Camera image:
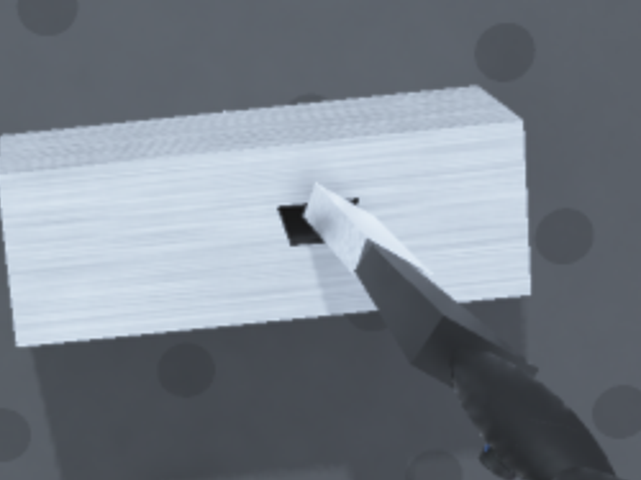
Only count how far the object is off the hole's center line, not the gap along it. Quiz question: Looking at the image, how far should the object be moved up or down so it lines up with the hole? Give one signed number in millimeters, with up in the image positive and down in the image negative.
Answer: -1.6 mm
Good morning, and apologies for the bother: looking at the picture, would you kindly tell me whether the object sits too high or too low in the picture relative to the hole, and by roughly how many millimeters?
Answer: Too high, by 1.6 mm
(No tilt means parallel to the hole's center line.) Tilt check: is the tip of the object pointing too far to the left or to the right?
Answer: left
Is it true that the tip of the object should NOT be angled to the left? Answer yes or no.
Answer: yes
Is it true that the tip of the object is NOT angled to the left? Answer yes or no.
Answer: no
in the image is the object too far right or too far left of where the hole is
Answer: too far right
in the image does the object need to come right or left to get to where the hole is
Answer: left
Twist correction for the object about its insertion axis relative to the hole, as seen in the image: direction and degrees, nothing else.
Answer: counterclockwise 37°
